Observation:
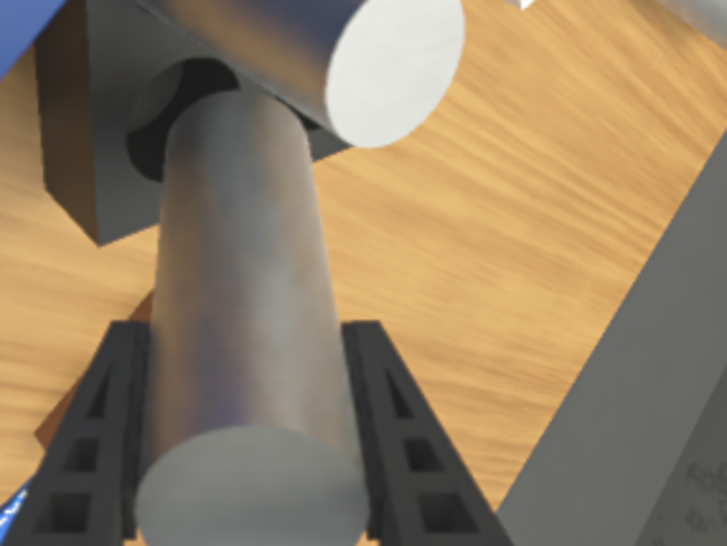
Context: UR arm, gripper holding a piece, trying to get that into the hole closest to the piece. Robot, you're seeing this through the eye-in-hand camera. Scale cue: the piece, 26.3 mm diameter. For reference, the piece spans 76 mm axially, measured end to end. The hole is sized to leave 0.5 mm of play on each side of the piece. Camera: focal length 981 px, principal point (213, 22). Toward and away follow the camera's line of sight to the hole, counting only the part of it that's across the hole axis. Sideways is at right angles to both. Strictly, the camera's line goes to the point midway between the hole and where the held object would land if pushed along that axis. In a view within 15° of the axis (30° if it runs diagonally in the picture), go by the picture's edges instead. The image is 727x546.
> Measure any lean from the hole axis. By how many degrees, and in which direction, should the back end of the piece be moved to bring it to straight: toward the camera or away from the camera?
26°, away from the camera
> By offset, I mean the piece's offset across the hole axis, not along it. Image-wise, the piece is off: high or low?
High
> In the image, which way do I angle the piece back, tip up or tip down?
Tip down
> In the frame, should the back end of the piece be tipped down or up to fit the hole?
up
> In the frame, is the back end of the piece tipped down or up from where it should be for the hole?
down
